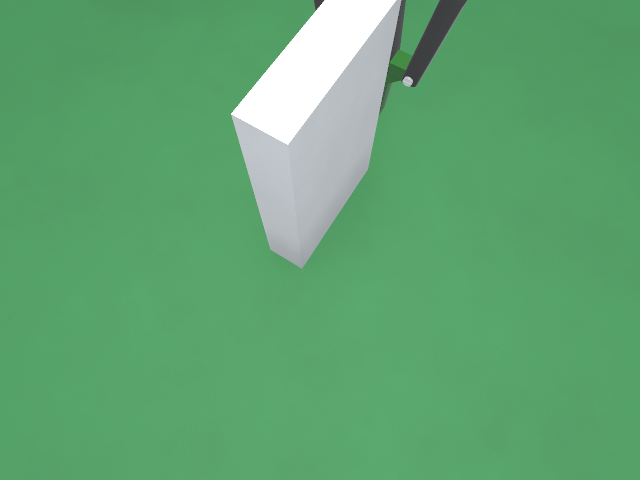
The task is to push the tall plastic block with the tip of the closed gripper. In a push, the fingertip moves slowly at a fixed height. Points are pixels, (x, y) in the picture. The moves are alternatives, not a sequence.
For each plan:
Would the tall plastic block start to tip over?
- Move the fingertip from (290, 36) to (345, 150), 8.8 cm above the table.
Yes.
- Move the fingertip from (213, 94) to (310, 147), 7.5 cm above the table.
Yes.
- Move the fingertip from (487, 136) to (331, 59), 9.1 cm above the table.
Yes.
